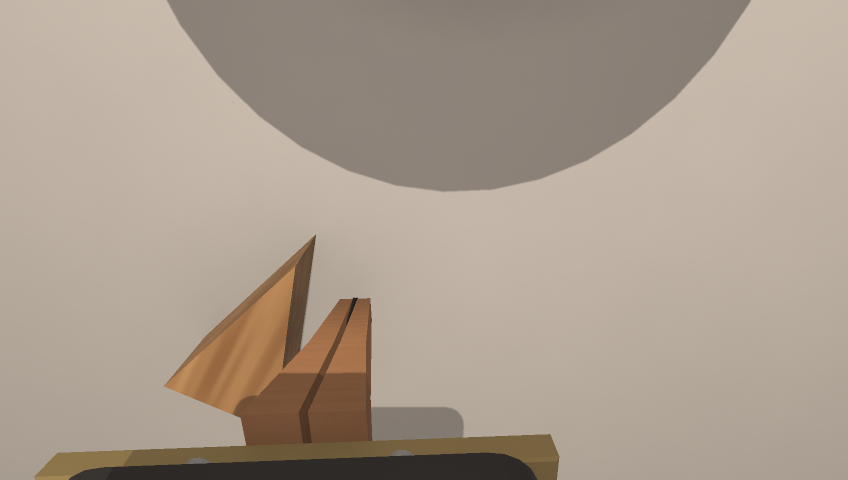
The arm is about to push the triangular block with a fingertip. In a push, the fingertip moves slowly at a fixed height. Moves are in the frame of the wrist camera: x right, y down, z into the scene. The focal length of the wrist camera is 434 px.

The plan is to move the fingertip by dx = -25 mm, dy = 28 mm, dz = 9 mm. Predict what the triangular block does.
It slides, and turns clockwise by about 15° (seen from above).
